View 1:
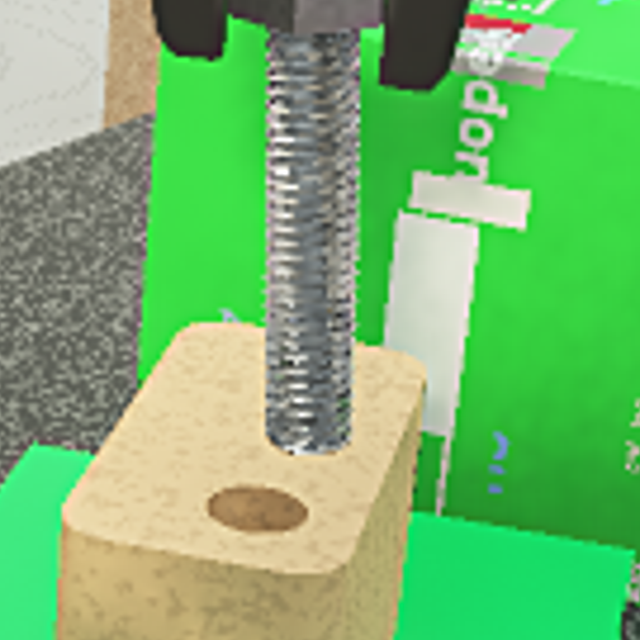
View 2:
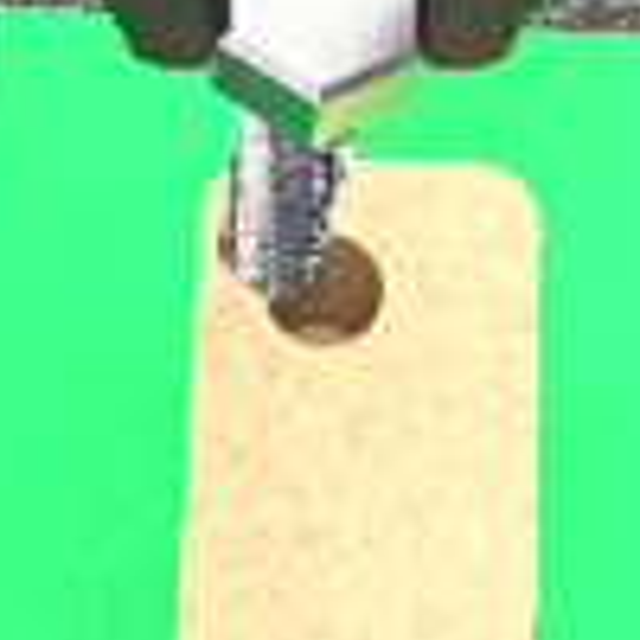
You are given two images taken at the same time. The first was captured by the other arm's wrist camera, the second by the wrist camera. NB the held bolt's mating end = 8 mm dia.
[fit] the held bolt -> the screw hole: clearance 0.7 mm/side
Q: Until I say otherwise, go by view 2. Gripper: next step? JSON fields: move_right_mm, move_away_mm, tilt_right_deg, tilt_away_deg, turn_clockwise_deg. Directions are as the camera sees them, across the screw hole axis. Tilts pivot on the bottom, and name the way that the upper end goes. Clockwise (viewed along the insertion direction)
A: {"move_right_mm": 4.1, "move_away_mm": -0.7, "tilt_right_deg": -4, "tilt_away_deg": -2, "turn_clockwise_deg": 0}
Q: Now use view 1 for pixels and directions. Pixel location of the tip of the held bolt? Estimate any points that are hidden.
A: [309, 437]
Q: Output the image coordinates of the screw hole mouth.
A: [257, 509]
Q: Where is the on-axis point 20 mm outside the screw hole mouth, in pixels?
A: [276, 304]
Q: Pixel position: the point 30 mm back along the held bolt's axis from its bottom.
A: [312, 112]
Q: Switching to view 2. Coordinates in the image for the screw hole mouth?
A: [324, 289]
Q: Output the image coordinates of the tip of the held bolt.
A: [270, 248]
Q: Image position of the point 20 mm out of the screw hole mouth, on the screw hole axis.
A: [327, 210]
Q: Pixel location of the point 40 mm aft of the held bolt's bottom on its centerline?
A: [316, 34]
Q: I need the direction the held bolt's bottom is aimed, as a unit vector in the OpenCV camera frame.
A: [-0.09, 0.37, 0.93]
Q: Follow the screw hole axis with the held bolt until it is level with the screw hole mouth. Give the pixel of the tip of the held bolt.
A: [270, 279]
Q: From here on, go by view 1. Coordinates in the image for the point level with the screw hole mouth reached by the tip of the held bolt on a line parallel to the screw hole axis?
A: [300, 520]
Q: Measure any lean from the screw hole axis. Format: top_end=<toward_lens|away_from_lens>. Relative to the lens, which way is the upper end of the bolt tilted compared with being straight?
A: top_end=toward_lens
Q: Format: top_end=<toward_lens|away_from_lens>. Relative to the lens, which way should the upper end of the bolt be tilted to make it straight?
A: top_end=away_from_lens
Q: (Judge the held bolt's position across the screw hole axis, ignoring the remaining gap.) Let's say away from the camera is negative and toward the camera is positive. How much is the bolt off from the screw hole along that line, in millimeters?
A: +1.3 mm
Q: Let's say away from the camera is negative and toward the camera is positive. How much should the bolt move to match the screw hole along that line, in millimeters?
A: -1.3 mm
